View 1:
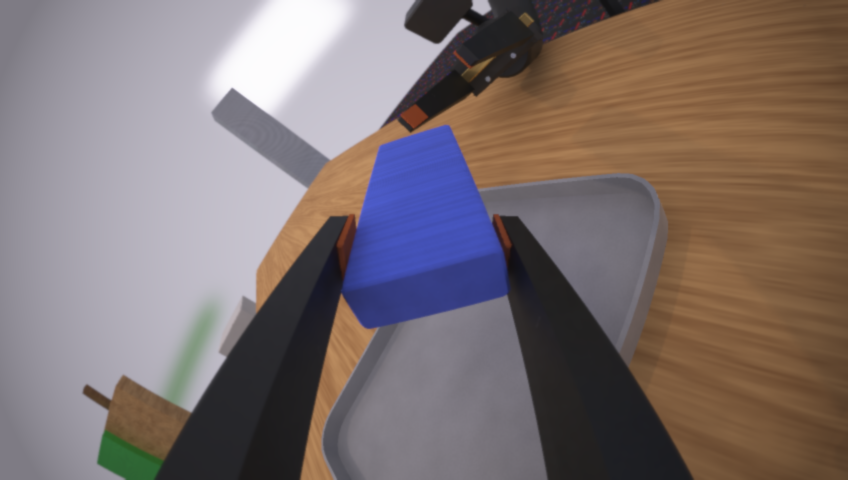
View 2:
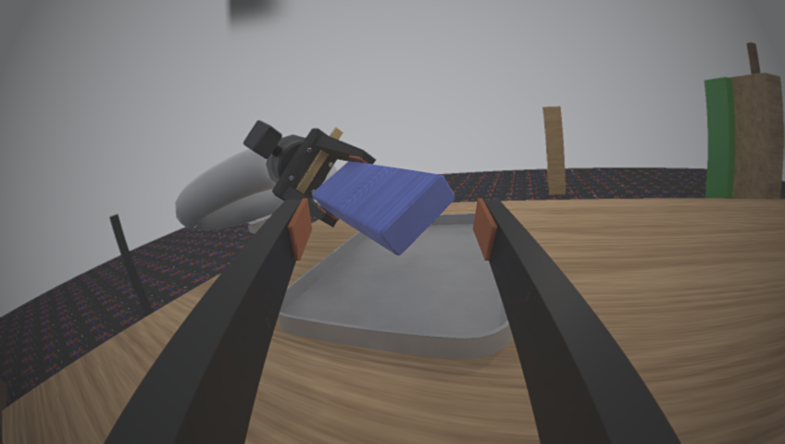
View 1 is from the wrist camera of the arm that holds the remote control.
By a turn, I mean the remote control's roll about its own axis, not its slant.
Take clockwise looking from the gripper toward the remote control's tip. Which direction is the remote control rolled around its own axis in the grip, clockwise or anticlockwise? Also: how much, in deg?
17.3° anticlockwise
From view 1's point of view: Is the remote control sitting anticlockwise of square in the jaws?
yes
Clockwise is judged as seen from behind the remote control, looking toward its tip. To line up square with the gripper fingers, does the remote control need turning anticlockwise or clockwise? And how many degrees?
17.3° clockwise
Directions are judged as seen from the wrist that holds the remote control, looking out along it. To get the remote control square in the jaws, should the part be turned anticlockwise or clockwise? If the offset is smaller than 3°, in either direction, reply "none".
clockwise
